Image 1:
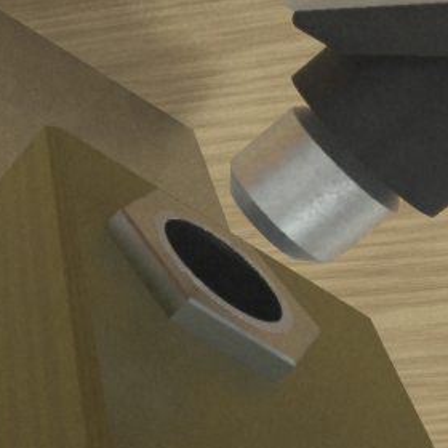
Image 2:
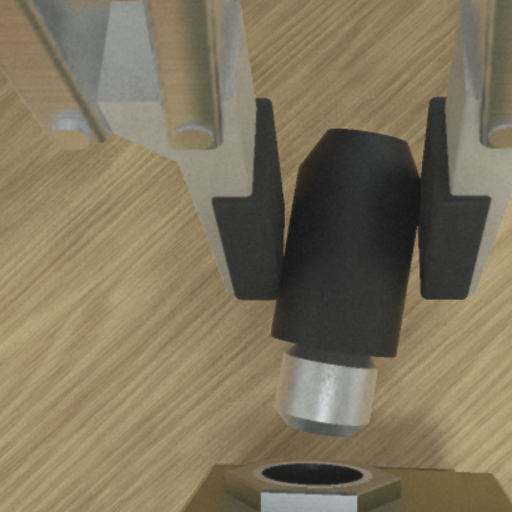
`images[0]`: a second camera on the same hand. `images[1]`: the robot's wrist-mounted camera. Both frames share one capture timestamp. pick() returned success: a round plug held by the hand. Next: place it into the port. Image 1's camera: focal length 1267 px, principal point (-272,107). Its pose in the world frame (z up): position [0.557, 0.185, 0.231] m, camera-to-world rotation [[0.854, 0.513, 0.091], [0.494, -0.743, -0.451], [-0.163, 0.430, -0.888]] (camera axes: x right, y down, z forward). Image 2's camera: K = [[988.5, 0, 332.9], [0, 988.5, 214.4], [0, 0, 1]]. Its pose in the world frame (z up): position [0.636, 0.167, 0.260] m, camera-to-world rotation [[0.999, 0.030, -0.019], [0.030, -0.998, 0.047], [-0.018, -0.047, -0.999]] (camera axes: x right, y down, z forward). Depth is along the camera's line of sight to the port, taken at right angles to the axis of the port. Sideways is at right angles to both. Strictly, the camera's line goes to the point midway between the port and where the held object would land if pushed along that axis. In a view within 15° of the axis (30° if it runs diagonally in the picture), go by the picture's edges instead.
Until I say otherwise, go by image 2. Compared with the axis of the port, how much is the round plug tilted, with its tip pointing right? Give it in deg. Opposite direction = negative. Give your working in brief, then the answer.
Tip at (319,428)
30 mm back along its center line: (348,251)
If it were straight, that would be at (325,248)
The difference has a component of 23.9 px right
At about 5.94 px/mm, that's 23.9 / 5.94 = 4.0 mm
Its back end leans asin(4.0 / 30) = 8° that way, so its tip points left
Answer: -8

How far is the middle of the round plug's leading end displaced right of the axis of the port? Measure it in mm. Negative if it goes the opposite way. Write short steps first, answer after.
Tip at (319,428), port at (312,473)
Gap along the axis ≈ 7.0 mm
Pushed straight in, it lands at (318,471)
Its miss has a component of 5.5 px right
Scale that way ≈ 6.05 px/mm
Offset = 5.5 / 6.05 = 0.9 mm
Answer: +0.9

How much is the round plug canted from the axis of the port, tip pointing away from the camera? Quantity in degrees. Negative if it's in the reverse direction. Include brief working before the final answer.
If it were straight, the round plug would be seen about 80° from end-on
It's seen about 81° from end-on
Its back end leans 81 - 80 = 1° away from the camera, so its tip points toward the camera
Answer: -1

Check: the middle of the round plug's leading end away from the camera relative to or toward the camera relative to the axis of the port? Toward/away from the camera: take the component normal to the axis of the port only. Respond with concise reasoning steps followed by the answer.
Image 2: tip at (319,428), port at (312,473)
Image 1: tip at (265,222), port at (222,269)
Let g be the gap along the axis, d the offset away from image 2's camera, and s the offset to the right in image 2
s ≈ 0.9 mm
In image 2 it looks 7.3 mm out along the axis: 0.98 g + 0.21 d = 7.3
In image 1 it looks -0.3 mm across the axis (right is positive): -0.51 d + 0.86 s = -0.3
Solving: g = 7.0 mm, d = 2.1 mm
Answer: Away

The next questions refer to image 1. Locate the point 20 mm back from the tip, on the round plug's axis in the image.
(406,108)

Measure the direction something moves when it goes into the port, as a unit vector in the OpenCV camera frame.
[-0.49, 0.74, 0.45]

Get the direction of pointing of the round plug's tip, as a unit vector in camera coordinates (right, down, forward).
[-0.61, 0.67, 0.43]

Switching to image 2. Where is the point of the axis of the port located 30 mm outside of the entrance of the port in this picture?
(318,290)

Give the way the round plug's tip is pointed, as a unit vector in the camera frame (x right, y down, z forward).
[-0.16, 0.99, -0.05]

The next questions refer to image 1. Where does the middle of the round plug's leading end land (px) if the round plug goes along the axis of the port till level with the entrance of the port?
(225,263)

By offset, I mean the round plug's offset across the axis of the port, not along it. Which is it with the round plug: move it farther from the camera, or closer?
Move it closer to the camera, 2.3 mm.

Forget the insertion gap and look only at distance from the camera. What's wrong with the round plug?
Too far from the camera.

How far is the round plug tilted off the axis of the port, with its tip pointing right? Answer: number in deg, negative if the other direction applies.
-7

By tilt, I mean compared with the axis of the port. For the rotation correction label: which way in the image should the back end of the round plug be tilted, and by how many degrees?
Left, 7°
